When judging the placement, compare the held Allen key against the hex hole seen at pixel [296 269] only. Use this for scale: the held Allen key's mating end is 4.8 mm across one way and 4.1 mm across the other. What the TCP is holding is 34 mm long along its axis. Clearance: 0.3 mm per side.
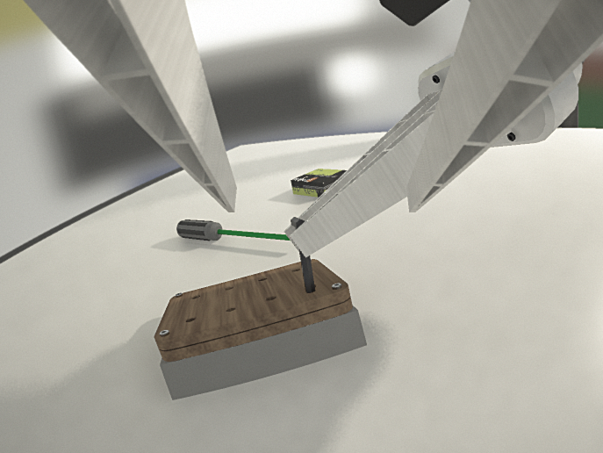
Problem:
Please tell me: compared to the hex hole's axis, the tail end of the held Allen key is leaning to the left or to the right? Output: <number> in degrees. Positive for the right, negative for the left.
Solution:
+4

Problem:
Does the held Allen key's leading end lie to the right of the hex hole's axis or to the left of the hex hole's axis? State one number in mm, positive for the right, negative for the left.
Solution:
+4.3

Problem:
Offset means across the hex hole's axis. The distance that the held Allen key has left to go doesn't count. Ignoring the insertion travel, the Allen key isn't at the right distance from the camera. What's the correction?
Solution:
Move it farther from the camera.

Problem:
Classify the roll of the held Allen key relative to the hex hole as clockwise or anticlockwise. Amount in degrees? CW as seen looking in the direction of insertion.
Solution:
Can't tell exactly from this view: somewhere between 8° clockwise and 36° anticlockwise. A closer look or another angle would help.
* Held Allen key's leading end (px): (310, 291)
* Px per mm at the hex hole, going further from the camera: 0.5
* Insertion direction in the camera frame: [0.22, 0.96, 0.15]
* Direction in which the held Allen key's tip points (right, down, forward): [0.15, 0.98, 0.14]

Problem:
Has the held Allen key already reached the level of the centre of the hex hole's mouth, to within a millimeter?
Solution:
Yes
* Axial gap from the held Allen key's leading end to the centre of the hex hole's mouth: 0.3 mm
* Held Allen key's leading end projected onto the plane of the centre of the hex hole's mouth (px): (310, 292)
